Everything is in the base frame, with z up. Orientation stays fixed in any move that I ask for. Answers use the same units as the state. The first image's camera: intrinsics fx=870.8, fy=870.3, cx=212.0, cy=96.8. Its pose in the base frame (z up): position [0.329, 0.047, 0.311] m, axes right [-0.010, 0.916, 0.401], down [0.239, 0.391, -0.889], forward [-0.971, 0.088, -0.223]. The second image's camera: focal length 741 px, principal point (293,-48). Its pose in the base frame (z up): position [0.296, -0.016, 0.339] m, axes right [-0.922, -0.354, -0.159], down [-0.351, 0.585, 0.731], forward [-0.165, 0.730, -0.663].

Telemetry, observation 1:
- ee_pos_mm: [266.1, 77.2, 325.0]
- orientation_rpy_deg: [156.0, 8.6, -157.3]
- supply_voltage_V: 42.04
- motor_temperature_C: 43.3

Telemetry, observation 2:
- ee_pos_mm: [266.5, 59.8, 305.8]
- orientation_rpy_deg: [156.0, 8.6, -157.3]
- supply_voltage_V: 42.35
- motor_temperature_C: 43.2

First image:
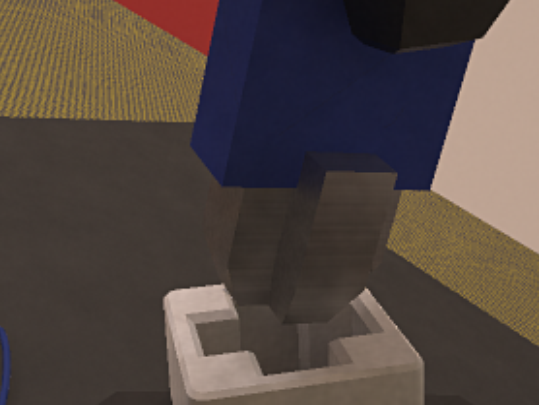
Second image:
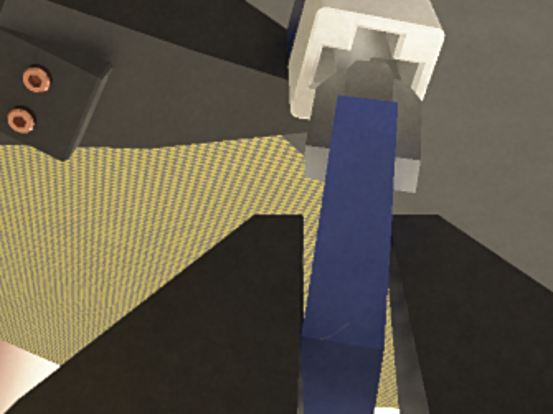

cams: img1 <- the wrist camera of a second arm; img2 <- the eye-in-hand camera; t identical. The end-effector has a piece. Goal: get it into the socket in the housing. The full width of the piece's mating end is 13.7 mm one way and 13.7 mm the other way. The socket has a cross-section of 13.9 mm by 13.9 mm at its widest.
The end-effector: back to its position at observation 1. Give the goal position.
[266.1, 77.2, 325.0]
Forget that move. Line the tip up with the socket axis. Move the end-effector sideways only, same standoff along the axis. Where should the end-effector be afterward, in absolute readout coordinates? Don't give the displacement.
[266.5, 59.8, 305.8]
